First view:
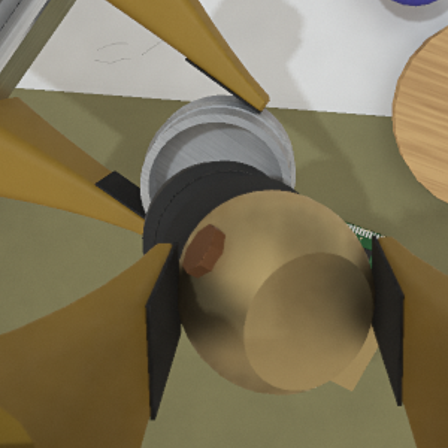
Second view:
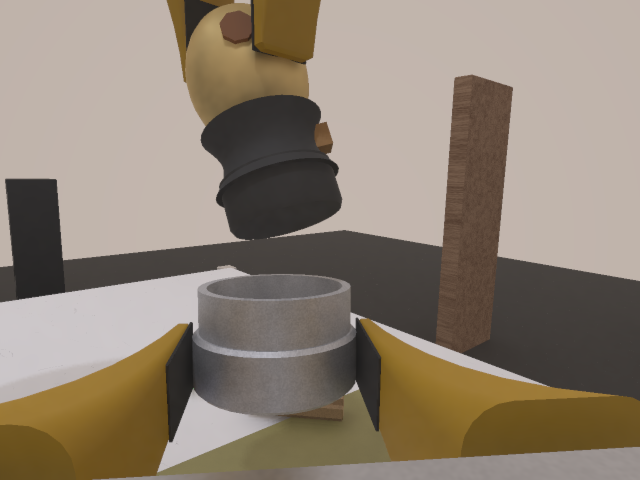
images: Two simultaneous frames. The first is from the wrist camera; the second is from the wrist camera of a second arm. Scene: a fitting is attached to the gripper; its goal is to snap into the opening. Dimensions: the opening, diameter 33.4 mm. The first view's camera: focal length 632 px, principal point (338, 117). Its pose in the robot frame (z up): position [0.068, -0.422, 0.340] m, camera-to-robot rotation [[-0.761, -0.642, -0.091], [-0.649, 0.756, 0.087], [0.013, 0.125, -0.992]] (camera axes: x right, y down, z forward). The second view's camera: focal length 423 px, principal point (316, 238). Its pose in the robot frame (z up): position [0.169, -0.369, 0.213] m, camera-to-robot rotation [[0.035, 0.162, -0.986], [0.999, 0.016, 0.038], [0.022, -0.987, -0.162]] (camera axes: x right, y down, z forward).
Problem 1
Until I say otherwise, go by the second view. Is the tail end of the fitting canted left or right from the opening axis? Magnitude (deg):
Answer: 15° left
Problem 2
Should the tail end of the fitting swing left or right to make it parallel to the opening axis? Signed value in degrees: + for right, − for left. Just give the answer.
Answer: 15
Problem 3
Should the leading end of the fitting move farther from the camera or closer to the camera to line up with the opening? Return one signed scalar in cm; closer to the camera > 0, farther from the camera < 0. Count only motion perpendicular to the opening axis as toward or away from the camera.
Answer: 0.20
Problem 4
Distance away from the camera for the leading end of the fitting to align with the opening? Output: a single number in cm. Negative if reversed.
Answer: -0.20
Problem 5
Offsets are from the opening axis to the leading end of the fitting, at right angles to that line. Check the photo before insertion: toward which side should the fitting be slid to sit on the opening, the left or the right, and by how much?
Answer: The left, 3.4 mm
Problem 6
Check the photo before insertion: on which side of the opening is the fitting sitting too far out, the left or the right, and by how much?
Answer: The right, 3.4 mm
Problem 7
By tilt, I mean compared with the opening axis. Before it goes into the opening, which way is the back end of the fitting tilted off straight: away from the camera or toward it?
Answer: The back end is tilted 16° away from the camera.
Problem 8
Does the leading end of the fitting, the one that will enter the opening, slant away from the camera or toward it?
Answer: toward
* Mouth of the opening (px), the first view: (216, 187)
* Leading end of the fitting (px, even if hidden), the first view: (208, 223)
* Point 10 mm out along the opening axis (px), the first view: (212, 199)
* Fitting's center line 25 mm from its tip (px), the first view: (244, 257)
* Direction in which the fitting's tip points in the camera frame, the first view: [-0.46, -0.11, 0.88]
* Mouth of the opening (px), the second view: (275, 285)
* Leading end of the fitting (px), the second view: (288, 221)
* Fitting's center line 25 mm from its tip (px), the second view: (263, 132)
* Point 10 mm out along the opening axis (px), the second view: (275, 245)
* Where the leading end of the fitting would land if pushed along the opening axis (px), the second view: (288, 283)
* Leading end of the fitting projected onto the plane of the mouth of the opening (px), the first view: (214, 202)
